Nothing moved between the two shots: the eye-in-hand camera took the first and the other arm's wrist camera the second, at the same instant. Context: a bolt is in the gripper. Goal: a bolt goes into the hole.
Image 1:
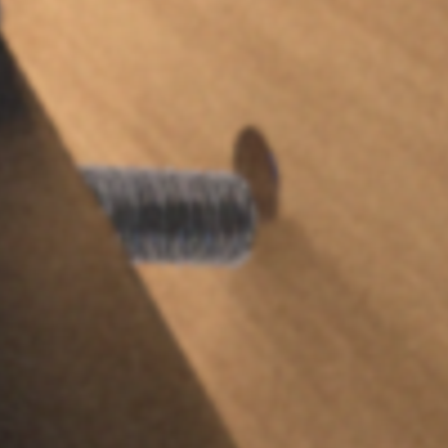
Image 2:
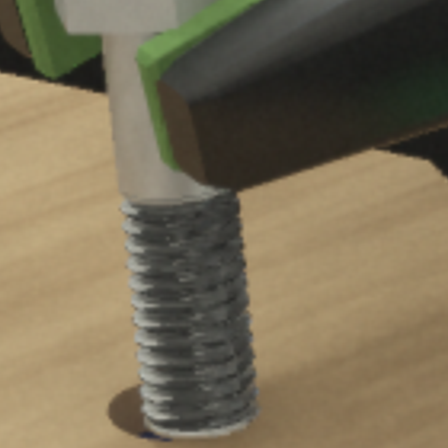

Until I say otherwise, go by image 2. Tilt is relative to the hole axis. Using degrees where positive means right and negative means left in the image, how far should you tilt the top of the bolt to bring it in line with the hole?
6°
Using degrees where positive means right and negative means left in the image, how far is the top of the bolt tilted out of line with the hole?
-6°
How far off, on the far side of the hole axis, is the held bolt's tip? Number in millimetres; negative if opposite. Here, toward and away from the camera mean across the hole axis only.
-3.5
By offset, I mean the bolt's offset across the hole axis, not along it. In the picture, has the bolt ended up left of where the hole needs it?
No
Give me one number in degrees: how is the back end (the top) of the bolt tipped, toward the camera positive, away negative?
-8°
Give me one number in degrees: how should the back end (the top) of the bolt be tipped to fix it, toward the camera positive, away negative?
+8°
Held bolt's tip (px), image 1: (234, 219)
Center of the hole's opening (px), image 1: (255, 175)
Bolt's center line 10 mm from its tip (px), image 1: (130, 214)
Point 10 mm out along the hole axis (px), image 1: (147, 187)
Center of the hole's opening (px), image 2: (167, 410)
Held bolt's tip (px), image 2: (201, 418)
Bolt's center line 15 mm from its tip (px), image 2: (180, 204)
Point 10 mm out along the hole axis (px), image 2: (166, 279)
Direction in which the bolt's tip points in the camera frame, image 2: [0.12, 0.91, 0.39]
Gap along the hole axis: 1.4 mm
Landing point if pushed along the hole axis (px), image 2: (201, 436)
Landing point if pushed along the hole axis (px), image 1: (248, 217)
